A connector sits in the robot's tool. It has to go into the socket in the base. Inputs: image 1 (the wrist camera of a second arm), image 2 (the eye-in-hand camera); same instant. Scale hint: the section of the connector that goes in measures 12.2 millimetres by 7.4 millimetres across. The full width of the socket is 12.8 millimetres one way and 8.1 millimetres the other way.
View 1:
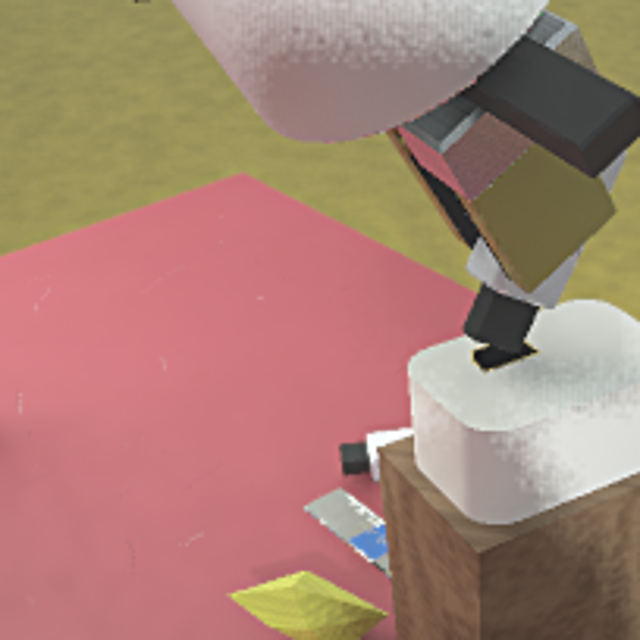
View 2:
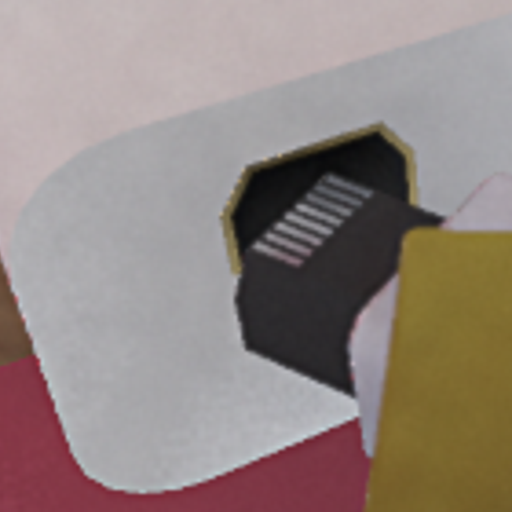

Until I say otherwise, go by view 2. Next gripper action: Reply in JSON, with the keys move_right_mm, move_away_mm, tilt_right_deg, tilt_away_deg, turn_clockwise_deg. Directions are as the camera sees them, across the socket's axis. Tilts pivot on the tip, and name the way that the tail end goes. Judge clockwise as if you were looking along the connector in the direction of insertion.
{"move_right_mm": 3.5, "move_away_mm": 0.9, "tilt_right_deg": -31, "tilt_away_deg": -8, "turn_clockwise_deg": -1}
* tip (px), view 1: [486, 340]
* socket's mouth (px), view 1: [501, 353]
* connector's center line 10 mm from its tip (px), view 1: [507, 295]
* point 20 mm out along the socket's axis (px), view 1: [500, 263]
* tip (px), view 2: [293, 250]
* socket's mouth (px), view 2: [321, 193]
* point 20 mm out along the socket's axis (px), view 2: [445, 392]
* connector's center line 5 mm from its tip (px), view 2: [355, 275]
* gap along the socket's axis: 4.1 mm
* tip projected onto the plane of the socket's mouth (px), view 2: [271, 212]
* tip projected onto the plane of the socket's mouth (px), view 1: [487, 358]
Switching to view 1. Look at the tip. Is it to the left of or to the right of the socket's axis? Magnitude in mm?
3.1 mm left
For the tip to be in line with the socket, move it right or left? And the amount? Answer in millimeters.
3.1 mm right
